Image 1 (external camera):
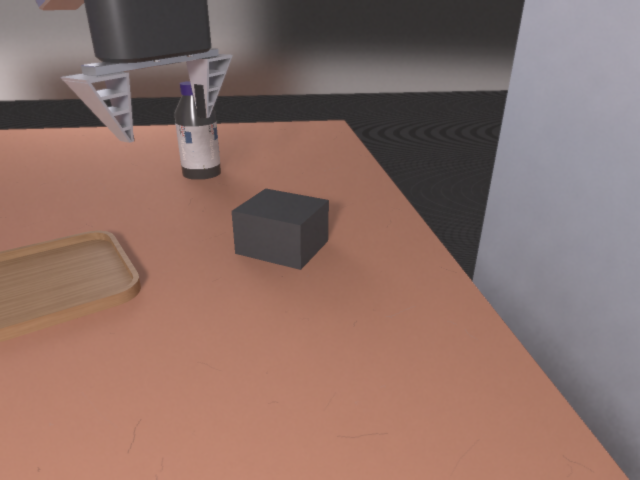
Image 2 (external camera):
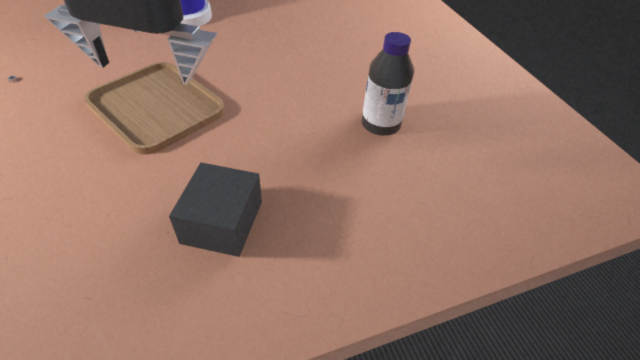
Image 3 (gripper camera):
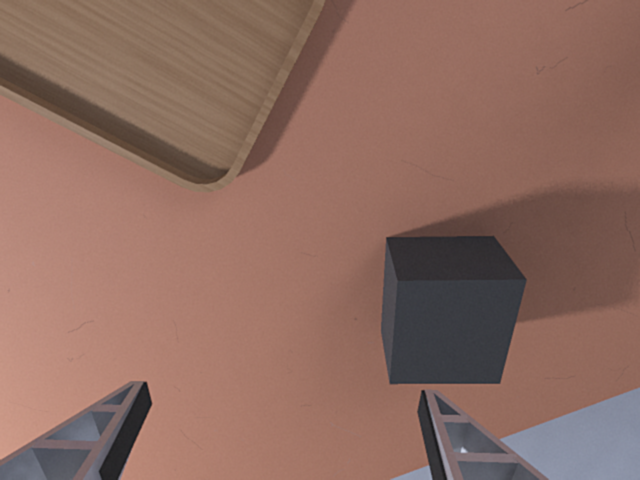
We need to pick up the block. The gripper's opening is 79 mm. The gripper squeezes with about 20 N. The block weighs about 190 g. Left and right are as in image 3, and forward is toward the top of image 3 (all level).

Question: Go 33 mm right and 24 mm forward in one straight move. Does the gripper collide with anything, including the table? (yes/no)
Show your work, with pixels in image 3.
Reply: Path of the gripper's tip: (284, 396) to (404, 334)
Height above the table: 133 mm to 133 mm
Nothing is in the way.
Answer: no
